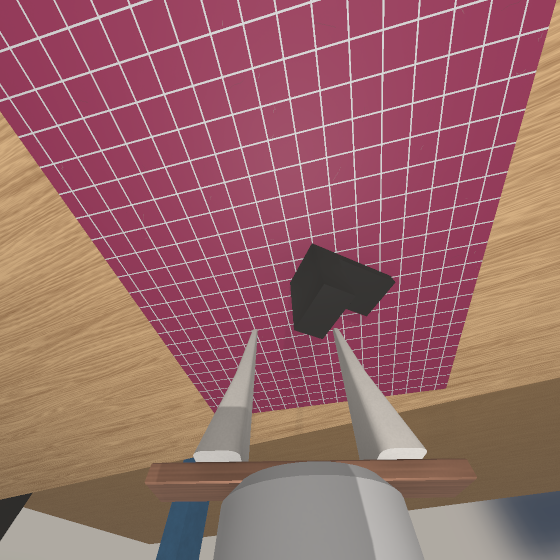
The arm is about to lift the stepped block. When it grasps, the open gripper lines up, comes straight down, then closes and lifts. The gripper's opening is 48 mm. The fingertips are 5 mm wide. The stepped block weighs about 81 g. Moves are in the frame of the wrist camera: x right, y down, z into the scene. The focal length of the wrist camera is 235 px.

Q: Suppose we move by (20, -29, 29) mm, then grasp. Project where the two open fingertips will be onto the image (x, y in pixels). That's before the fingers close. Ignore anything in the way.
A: (287, 283) and (351, 283)

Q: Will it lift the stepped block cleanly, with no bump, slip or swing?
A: Yes

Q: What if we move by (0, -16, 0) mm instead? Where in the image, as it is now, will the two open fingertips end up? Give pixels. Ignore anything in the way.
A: (257, 305) and (333, 304)

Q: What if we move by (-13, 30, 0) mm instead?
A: (237, 377) and (312, 376)
